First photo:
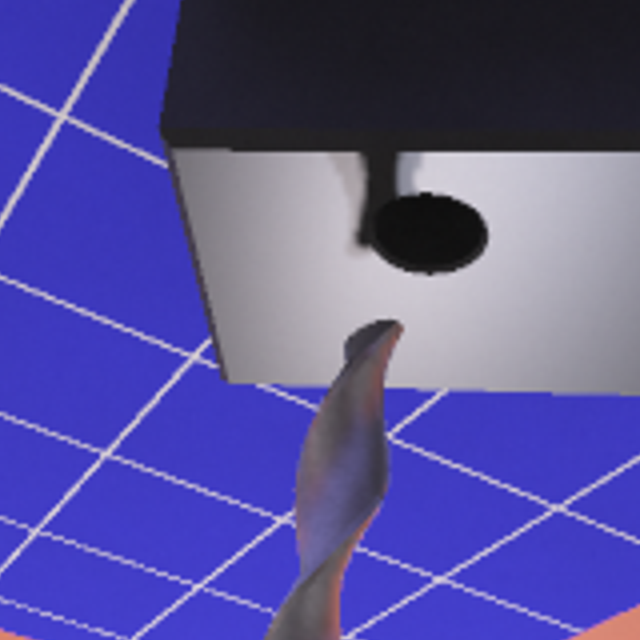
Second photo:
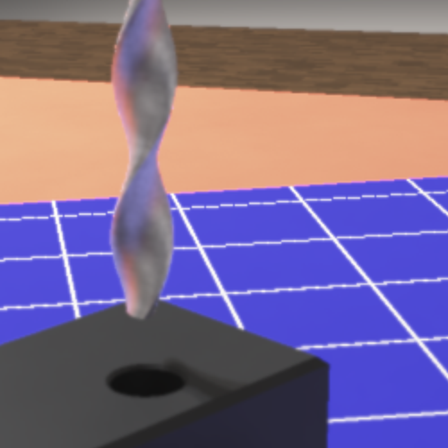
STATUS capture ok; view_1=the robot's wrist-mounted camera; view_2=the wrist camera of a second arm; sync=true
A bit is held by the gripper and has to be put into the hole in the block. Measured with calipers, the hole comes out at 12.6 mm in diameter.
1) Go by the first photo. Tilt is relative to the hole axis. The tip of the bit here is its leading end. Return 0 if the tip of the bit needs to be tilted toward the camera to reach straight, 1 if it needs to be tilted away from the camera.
1
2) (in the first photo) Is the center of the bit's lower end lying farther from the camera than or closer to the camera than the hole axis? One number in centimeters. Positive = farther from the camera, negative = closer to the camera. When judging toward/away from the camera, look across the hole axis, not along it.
+0.83
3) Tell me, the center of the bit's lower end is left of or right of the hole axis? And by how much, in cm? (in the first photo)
left, 0.52 cm
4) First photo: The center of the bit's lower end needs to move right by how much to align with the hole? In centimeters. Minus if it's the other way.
+0.52
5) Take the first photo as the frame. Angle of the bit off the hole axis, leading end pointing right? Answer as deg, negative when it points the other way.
+5
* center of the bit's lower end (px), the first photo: (372, 339)
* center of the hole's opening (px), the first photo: (427, 235)
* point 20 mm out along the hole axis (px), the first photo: (413, 382)
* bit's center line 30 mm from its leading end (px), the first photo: (323, 566)
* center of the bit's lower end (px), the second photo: (140, 310)
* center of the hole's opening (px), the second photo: (146, 379)
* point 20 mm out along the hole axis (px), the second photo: (143, 267)
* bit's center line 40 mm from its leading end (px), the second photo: (144, 76)
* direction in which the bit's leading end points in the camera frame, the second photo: [0.00, 0.96, 0.27]
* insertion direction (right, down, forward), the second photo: [0.05, 0.93, 0.36]
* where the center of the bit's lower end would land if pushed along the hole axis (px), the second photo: (142, 357)
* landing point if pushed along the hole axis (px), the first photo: (379, 278)
